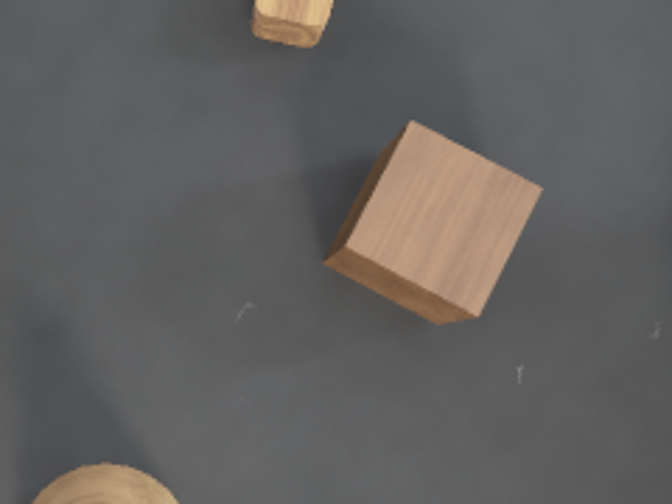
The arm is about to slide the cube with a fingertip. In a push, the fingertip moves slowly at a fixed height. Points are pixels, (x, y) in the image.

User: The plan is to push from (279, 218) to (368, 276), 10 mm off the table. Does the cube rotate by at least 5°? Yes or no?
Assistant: Yes

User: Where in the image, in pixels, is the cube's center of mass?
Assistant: (424, 228)

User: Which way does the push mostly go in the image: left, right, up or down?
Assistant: right
